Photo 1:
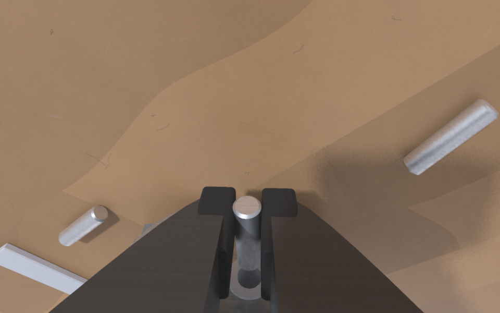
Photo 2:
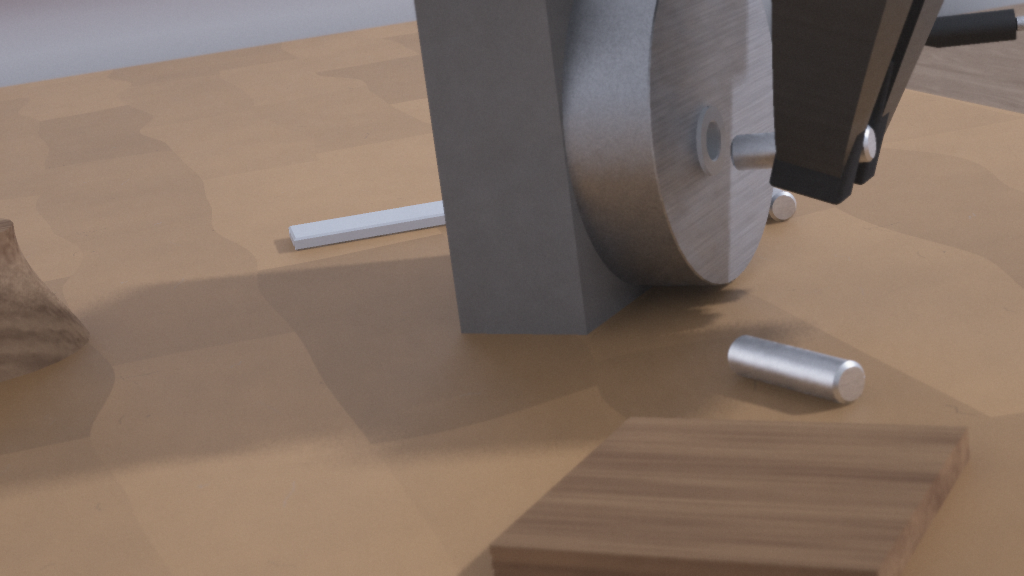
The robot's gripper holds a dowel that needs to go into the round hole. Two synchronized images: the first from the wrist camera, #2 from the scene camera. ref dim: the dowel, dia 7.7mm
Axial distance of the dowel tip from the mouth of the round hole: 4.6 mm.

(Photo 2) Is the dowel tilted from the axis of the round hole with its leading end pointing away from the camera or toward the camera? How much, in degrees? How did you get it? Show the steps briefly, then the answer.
Leading end at (735, 153)
20 mm back along its center line: (825, 146)
If it were straight, that would be at (825, 149)
The difference has a component of 0.6 px away from the camera
At about 1.46 px/mm, that's 0.6 / 1.46 = 0.4 mm
Its tail end leans asin(0.4 / 20) = 1° that way, so its leading end points toward the camera
Answer: Toward, 1°
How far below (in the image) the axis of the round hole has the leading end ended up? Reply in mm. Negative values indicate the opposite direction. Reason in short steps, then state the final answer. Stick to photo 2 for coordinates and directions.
Leading end at (735, 153), round hole at (713, 140)
Gap along the axis ≈ 4.6 mm
Pushed straight in, it lands at (715, 153)
Its miss has a component of 13.0 px down in the image
Scale that way ≈ 4.64 px/mm
Offset = 13.0 / 4.64 = 2.8 mm
Answer: 2.8
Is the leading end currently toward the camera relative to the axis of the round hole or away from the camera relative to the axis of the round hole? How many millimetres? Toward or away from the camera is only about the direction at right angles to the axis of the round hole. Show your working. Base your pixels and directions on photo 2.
Photo 2: leading end at (735, 153), round hole at (713, 140)
Photo 1: leading end at (249, 260), round hole at (249, 276)
Let g be the gap along the axis, d the offset away from photo 2's camera, and s the offset downward in photo 2
s ≈ 2.8 mm
In photo 2 it looks 4.5 mm out along the axis: 0.93 g + 0.36 d = 4.5
In photo 1 it looks -0.1 mm across the axis (right is positive): -0.98 d + 0.22 s = -0.1
Solving: g = 4.6 mm, d = 0.7 mm
Answer: Away, 0.7 mm
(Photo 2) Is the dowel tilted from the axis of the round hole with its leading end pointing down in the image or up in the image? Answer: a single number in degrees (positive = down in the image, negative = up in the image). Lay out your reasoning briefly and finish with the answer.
Leading end at (735, 153)
20 mm back along its center line: (825, 146)
If it were straight, that would be at (825, 149)
The difference has a component of 3.2 px up in the image
At about 4.77 px/mm, that's 3.2 / 4.77 = 0.7 mm
Its tail end leans asin(0.7 / 20) = 2° that way, so its leading end points down in the image
Answer: 2
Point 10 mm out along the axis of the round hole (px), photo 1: (249, 260)
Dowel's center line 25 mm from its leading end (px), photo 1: (247, 216)
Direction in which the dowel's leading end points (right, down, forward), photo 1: [0.02, 0.71, 0.70]
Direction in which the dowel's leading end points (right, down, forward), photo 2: [-0.90, 0.04, 0.44]
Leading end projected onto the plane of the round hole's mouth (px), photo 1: (249, 267)
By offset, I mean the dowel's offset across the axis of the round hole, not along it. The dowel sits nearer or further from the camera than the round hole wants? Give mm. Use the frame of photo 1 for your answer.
Further, 2.9 mm.
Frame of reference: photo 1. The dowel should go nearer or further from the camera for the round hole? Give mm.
Nearer, 2.9 mm.
